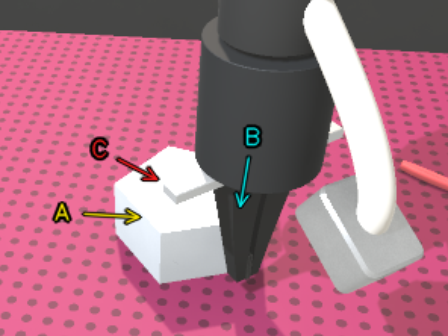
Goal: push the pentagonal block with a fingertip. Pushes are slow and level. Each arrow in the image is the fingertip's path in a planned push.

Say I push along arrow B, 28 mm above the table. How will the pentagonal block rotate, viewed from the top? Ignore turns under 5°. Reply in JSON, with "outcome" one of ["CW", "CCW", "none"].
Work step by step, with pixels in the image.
The push goes from [248, 157] to [240, 206].
In the image, it goes mostly down.
The center of mass is at [186, 213]. Projected to the push's height, it's at [187, 200].
The push's line passes right of the center of mass.
Pushing down, right of the center of mass, turns it clockwise.
Answer: {"outcome": "CW"}
